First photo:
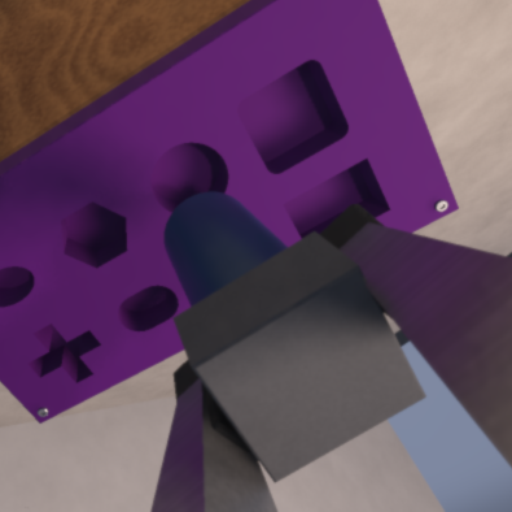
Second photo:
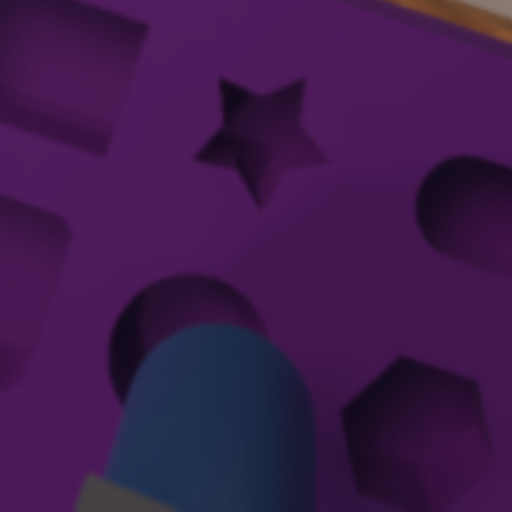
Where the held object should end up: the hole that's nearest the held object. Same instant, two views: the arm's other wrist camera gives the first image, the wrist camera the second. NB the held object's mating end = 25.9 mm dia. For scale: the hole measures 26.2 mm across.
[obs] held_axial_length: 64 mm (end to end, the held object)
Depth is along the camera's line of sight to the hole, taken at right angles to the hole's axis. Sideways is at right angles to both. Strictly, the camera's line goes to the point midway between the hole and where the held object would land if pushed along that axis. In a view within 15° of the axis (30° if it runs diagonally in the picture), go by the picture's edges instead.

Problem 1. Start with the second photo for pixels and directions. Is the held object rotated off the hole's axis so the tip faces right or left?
right
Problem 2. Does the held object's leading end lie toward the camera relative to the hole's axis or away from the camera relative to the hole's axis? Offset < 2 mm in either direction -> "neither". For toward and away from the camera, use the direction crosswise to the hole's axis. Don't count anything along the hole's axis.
toward
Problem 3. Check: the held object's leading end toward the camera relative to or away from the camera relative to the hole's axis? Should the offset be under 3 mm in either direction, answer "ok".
toward
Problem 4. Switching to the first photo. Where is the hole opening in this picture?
(189, 180)
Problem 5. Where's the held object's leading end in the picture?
(208, 235)
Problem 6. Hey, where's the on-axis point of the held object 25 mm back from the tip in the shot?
(236, 274)
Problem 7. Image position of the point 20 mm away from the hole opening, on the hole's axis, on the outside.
(200, 203)
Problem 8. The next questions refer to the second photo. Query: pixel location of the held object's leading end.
(220, 420)
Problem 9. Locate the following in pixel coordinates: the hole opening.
(189, 357)
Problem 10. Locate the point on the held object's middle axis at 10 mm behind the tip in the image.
(214, 459)
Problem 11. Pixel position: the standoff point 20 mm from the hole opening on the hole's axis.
(190, 421)
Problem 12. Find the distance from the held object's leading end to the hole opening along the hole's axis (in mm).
29.2 mm
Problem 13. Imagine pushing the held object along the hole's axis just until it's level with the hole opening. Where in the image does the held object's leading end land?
(213, 328)
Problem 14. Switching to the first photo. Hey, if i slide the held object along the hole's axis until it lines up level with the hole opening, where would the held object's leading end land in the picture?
(192, 196)
